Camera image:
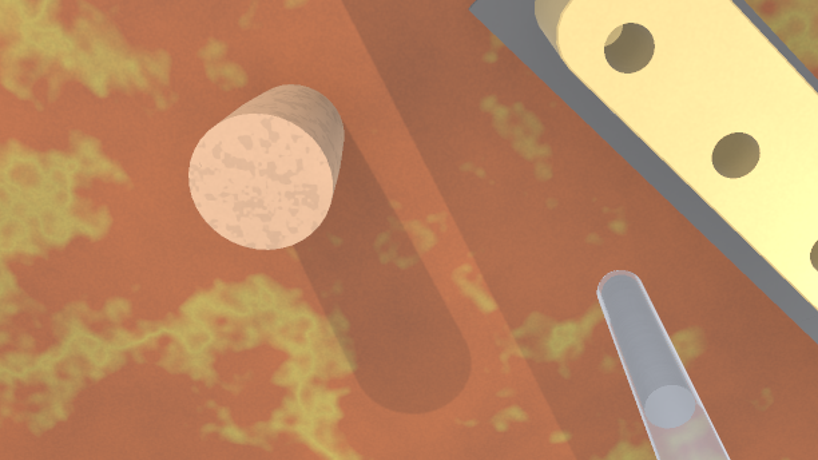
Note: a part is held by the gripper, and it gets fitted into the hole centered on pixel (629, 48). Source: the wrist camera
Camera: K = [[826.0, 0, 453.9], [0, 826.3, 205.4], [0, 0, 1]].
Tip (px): (618, 288)
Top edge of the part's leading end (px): (620, 270)
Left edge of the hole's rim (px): (604, 48)
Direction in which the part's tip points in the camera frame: [0.00, -0.35, 0.94]
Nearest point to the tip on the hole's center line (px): (650, 65)
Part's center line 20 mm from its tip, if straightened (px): (643, 345)
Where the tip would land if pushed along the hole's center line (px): (602, 251)
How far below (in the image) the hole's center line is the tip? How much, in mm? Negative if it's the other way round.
40
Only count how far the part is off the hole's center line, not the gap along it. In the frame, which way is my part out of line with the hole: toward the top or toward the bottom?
bottom
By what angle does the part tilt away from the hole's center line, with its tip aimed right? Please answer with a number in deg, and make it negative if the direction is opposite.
0
